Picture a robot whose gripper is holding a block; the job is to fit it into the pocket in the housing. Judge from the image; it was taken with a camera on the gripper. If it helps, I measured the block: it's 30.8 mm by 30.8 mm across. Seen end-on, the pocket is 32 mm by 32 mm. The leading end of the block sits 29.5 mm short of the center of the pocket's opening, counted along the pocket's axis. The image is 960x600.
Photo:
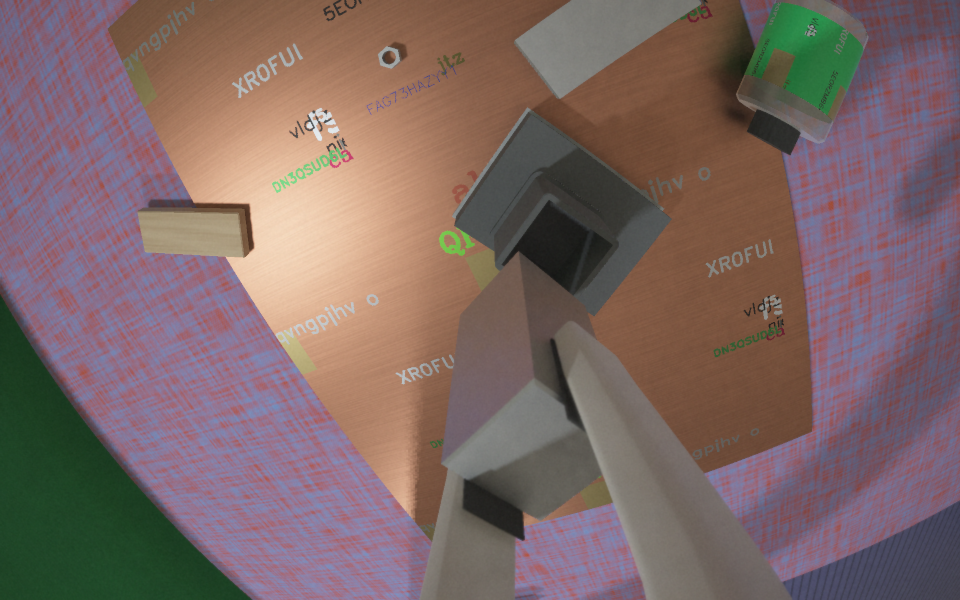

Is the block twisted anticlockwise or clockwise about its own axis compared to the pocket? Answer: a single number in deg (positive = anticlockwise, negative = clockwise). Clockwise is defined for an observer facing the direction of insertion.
-6

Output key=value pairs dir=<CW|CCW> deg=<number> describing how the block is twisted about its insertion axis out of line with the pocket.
dir=CW deg=6

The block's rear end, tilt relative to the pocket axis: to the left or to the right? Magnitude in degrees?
1° left

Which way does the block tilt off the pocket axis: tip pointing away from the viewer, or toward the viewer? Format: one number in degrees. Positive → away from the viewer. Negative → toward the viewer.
-1

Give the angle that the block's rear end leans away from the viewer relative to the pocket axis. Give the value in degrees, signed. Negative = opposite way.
1

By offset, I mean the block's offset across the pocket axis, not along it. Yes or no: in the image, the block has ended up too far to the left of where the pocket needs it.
Yes

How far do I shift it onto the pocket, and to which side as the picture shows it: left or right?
17.7 mm to the right

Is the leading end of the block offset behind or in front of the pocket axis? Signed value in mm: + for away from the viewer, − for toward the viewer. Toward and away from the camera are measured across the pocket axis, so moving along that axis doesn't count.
5.4

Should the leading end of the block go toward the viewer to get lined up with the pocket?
yes

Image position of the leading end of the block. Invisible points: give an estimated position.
(522, 309)

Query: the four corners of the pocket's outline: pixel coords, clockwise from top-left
(548, 199), (613, 244), (565, 305), (501, 264)

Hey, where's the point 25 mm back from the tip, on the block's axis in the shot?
(526, 345)

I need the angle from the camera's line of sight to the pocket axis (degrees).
20

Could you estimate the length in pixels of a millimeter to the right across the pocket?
2.5

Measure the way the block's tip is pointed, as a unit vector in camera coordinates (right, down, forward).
[0.02, -0.42, 0.91]

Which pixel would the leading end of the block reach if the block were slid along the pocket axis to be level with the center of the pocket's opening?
(517, 278)

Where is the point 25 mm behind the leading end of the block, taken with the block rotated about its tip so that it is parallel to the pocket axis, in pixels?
(527, 344)
